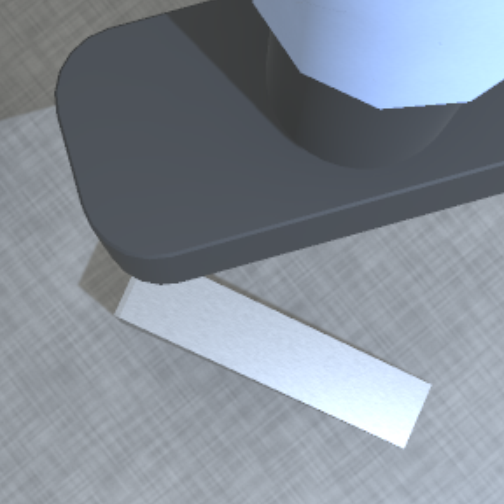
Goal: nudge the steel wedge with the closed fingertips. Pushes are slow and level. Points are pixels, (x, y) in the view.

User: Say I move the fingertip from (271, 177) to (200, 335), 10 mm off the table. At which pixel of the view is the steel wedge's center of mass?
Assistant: (239, 335)

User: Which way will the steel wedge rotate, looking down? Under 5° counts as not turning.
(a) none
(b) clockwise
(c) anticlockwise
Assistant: c
